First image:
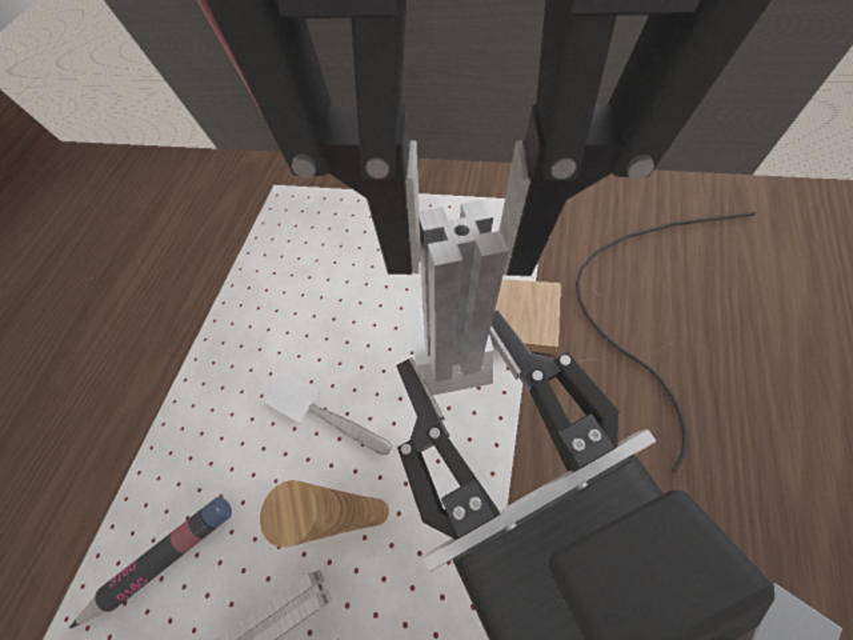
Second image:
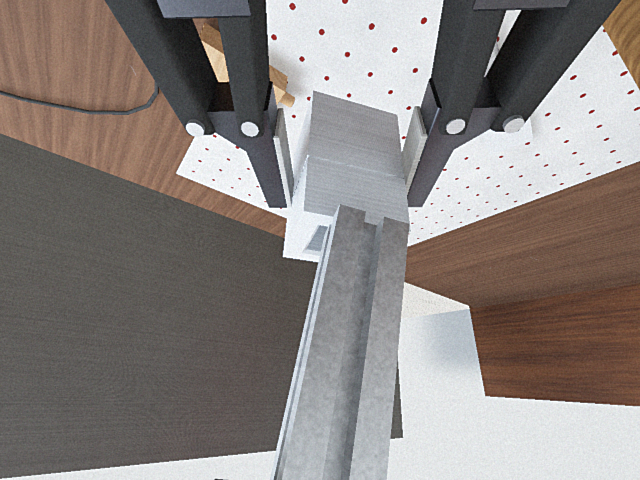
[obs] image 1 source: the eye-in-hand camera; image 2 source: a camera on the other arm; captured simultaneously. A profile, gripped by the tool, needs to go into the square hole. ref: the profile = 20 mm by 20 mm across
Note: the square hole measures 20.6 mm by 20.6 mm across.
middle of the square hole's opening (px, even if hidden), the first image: (447, 323)
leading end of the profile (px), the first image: (451, 356)
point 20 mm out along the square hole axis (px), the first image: (442, 303)
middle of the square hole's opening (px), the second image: (340, 245)
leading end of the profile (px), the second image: (363, 229)
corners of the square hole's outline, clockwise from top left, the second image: (320, 227), (379, 237), (355, 260), (305, 252)
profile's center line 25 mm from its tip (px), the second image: (349, 310)
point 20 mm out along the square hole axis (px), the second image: (339, 300)
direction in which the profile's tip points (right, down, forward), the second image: [0.20, -0.89, 0.41]
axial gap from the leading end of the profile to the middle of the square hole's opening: 2.3 mm
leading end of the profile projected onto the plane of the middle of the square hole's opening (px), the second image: (363, 222)
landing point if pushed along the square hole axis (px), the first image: (451, 358)
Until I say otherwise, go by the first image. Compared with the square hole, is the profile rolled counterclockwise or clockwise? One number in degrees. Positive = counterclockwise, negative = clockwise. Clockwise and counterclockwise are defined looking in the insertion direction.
4.9
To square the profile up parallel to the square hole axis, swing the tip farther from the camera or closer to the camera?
farther
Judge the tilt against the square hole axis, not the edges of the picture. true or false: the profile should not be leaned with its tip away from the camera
false
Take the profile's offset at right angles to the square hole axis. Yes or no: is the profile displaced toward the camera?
Yes
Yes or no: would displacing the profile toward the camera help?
No
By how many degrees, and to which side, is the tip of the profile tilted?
8.7° to the left
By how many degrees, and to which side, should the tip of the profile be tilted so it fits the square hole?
8.7° to the right
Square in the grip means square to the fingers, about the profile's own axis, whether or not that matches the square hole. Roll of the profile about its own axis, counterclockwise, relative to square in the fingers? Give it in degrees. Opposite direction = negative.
15.0
